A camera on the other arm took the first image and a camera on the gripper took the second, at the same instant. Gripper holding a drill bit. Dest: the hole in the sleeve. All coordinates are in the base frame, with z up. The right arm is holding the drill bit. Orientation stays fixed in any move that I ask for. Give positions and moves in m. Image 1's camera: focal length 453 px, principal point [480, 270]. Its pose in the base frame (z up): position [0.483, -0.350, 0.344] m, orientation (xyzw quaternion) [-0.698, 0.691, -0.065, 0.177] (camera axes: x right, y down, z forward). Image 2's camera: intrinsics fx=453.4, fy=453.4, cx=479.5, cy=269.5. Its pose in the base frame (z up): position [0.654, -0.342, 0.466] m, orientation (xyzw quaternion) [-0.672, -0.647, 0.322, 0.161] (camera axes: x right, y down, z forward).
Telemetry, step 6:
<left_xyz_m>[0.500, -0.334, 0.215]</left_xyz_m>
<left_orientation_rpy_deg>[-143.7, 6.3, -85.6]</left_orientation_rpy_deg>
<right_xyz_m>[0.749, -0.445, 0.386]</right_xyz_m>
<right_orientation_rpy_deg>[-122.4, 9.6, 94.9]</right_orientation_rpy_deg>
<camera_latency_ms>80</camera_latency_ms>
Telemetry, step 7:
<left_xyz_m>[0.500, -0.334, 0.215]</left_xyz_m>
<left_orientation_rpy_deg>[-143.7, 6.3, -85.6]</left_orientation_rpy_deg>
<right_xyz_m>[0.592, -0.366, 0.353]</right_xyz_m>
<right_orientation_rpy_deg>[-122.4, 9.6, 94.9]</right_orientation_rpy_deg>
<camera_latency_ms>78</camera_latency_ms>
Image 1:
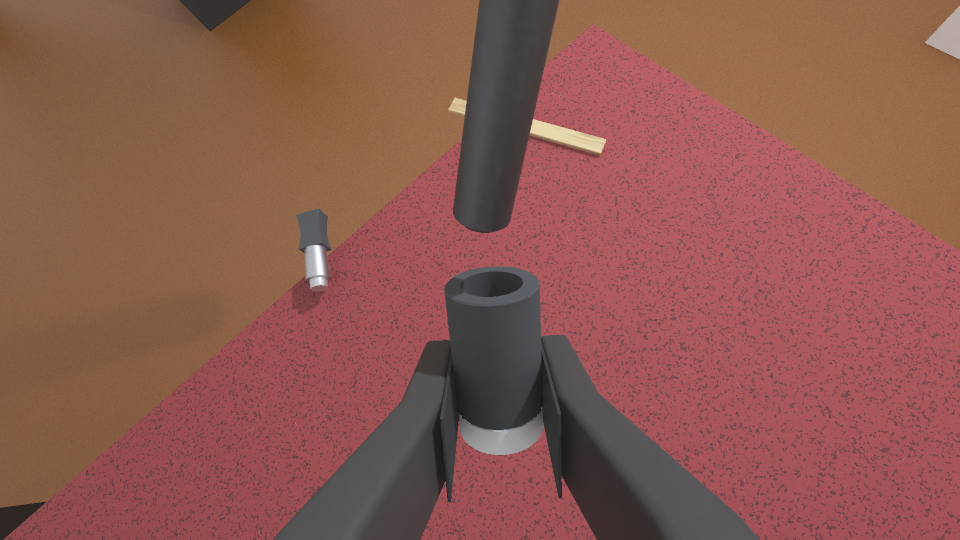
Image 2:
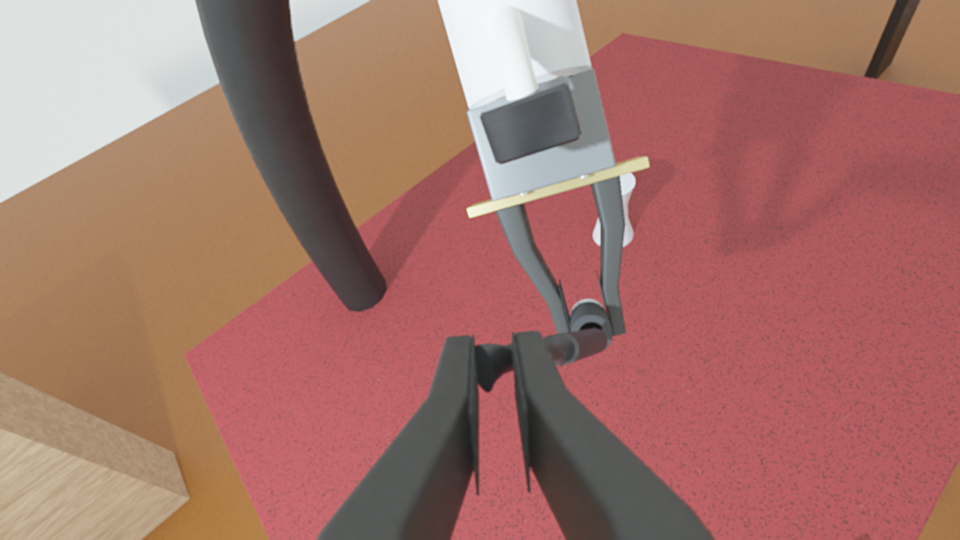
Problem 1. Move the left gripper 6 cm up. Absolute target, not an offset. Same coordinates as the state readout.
[0.500, -0.334, 0.275]
